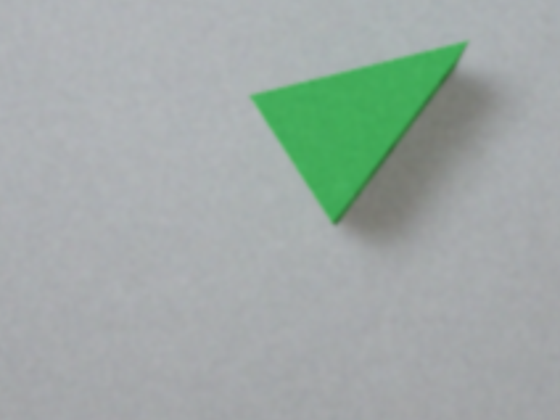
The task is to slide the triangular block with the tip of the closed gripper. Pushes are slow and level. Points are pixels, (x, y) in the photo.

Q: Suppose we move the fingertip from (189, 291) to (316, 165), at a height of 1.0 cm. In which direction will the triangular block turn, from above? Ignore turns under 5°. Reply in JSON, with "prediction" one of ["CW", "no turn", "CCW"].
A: {"prediction": "no turn"}
